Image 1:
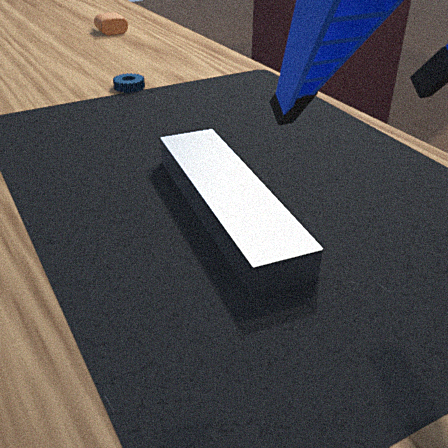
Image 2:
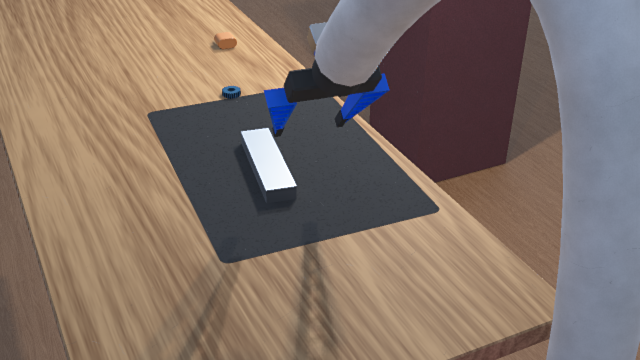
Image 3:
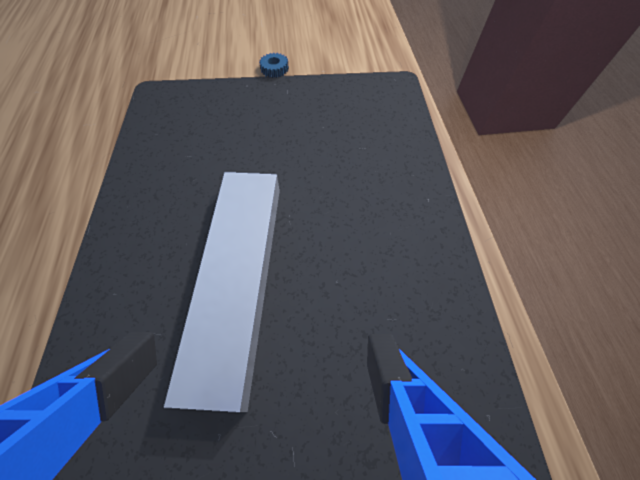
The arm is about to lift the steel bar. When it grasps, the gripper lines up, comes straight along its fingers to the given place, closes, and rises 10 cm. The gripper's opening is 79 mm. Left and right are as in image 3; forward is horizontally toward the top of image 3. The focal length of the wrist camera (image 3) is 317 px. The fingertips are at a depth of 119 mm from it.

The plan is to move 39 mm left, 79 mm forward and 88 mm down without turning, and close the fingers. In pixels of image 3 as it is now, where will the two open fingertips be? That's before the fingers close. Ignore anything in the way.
(184, 259) and (290, 260)

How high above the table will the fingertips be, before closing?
11 mm

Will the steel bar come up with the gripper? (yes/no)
yes

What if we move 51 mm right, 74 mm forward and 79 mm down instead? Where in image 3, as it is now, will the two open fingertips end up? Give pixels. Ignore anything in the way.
(304, 259) and (416, 260)

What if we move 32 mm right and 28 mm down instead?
(255, 360) and (431, 361)

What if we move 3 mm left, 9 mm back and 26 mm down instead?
(171, 382) and (354, 384)

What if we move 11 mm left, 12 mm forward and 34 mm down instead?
(171, 334) and (333, 336)
